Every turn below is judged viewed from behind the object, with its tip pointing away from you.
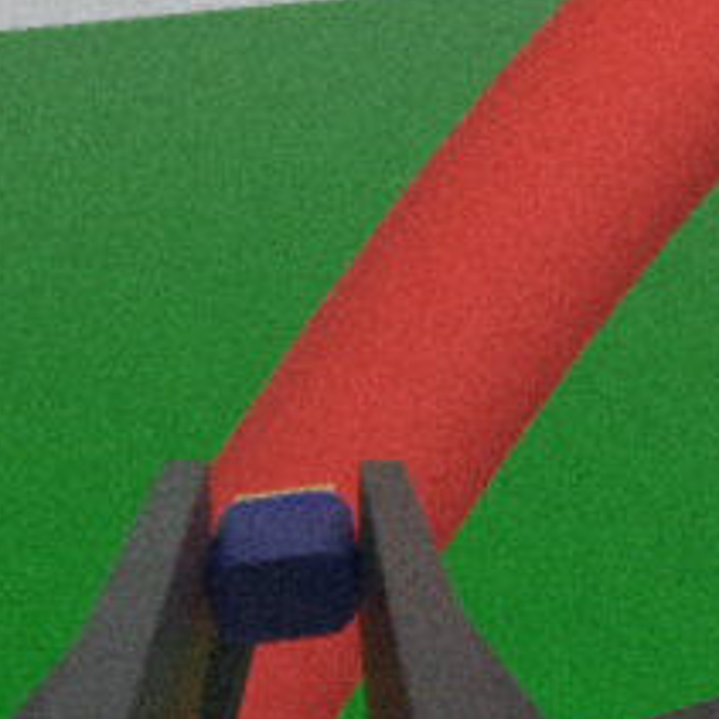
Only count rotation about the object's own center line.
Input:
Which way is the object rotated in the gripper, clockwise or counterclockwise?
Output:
Counterclockwise
